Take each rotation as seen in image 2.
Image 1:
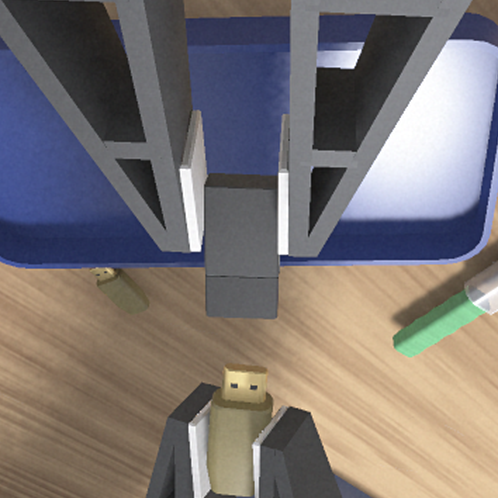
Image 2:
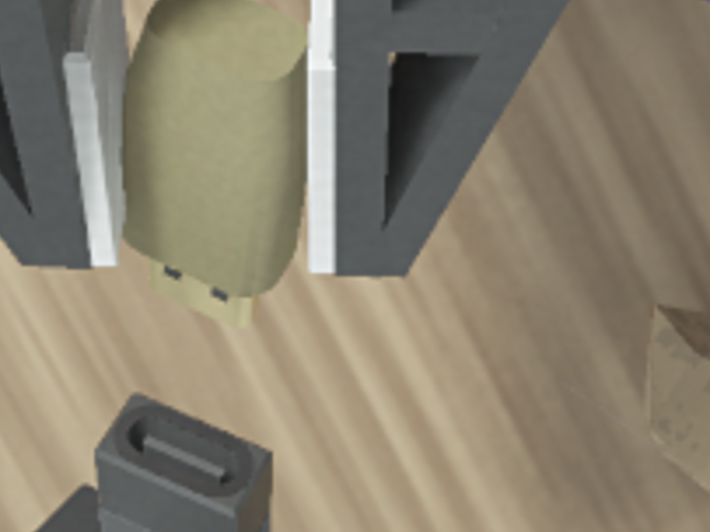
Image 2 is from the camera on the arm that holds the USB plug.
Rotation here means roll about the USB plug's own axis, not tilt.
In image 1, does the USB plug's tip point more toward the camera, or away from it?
toward
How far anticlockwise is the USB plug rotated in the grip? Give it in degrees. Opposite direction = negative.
-23.2
